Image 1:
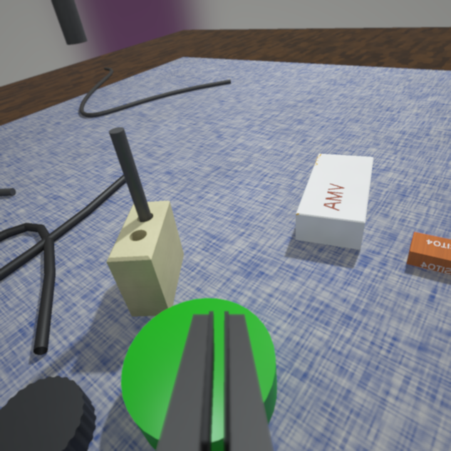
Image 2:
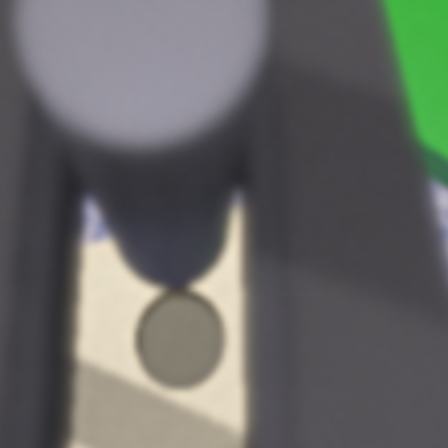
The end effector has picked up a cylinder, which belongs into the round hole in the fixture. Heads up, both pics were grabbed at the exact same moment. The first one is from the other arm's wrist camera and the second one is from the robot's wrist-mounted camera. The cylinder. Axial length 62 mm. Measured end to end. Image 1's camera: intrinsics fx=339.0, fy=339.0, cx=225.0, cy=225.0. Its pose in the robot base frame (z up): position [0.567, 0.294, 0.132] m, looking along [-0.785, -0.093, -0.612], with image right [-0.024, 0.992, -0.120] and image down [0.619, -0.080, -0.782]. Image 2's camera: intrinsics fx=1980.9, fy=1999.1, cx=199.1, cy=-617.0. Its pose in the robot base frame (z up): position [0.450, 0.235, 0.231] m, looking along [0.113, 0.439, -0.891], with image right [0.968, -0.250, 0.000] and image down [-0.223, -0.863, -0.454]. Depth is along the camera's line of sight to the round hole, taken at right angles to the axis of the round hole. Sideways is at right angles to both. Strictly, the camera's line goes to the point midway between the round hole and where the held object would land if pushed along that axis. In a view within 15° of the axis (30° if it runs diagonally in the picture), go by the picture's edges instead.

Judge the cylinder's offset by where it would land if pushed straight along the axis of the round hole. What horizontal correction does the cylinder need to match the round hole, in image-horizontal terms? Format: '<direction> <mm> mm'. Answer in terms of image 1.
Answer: left 2.6 mm
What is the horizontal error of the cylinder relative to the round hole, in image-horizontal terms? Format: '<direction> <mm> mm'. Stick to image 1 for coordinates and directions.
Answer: right 2.6 mm
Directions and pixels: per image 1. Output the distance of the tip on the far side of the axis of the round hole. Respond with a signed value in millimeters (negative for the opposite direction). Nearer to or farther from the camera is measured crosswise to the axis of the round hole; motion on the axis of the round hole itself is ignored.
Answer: -2.3
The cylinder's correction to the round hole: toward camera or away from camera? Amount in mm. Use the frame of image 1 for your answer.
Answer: Away from camera, 2.3 mm.
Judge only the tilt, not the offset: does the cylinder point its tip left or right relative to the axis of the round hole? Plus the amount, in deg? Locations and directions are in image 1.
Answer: 0°
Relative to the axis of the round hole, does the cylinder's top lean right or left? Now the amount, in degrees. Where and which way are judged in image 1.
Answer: 0°
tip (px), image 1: (77, 42)
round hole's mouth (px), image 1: (138, 235)
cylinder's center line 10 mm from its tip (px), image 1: (64, 4)
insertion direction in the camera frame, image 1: [0.12, 0.78, 0.61]
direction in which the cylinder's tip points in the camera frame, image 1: [0.11, 0.78, 0.61]
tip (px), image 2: (171, 225)
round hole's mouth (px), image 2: (180, 338)
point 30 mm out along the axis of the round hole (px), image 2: (177, 327)
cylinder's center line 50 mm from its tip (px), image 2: (151, 81)
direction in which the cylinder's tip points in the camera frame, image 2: [0.00, 0.46, 0.89]
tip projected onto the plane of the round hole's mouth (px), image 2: (182, 295)
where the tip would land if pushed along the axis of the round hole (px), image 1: (144, 236)
